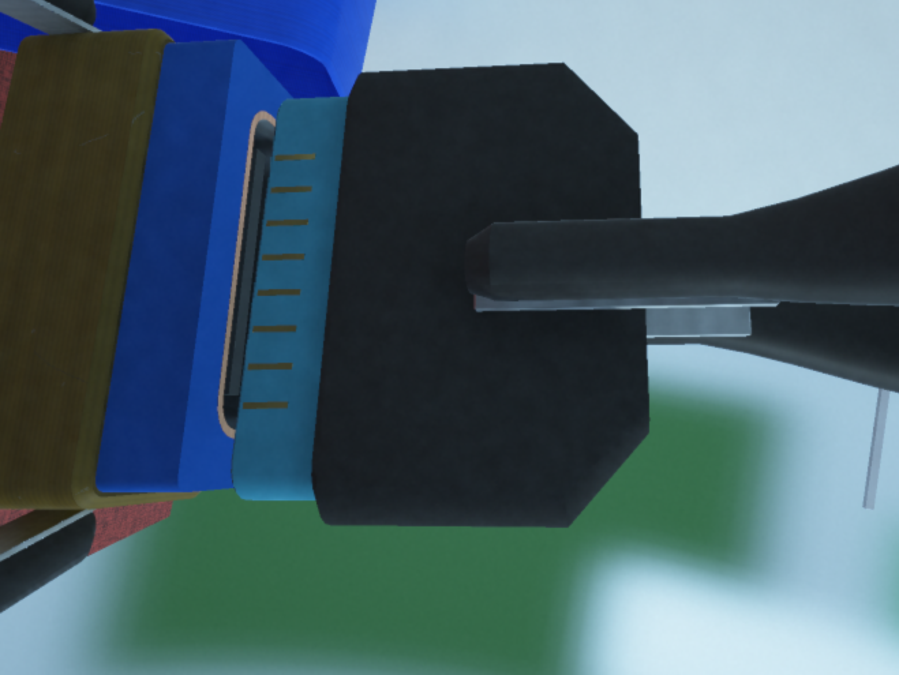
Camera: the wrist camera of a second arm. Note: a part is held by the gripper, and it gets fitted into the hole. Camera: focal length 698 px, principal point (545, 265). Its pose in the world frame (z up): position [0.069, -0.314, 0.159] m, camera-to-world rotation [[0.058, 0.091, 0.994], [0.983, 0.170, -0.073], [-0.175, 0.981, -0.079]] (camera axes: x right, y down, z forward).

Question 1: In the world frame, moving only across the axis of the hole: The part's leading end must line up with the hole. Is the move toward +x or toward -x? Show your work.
Move toward the bottom of the picture ≈ -1.8 mm, along [0.09, 0.19, 0.98]
Move further from the camera ≈ 16.4 mm, along [1.00, 0.01, -0.09]
x: -1.8 × 0.09 + 16.4 × 1.0 = 16.2 mm
Answer: +x

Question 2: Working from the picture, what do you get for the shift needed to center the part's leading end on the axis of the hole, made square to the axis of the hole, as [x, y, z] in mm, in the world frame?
[16.2, -0.1, -3.3]

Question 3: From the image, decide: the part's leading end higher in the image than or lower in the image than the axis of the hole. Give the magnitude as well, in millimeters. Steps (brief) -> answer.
Leading end at (273, 286), hole at (255, 267)
Gap along the axis ≈ 10.1 mm
Pushed straight in, it lands at (159, 288)
Its miss has a component of 18.6 px toward the bottom of the picture
Scale that way ≈ 10.28 px/mm
Offset = 18.6 / 10.28 = 1.8 mm
Answer: 1.8 mm lower

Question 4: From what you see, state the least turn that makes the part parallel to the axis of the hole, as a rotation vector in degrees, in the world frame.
[0, 0, 0]

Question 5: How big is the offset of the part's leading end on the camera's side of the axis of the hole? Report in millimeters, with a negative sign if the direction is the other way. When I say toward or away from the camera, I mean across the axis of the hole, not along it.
16.4

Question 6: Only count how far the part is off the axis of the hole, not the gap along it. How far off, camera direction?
16.4 mm too close to the camera.

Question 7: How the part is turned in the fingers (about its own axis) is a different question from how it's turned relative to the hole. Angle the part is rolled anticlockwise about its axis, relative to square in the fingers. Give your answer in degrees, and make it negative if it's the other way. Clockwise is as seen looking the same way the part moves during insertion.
1

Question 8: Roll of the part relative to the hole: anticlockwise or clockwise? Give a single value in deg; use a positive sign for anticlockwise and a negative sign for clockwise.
-2

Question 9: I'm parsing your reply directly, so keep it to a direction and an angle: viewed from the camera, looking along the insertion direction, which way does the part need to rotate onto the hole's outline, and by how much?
counterclockwise 2°
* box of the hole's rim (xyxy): [218, 109, 285, 430]
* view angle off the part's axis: 64°
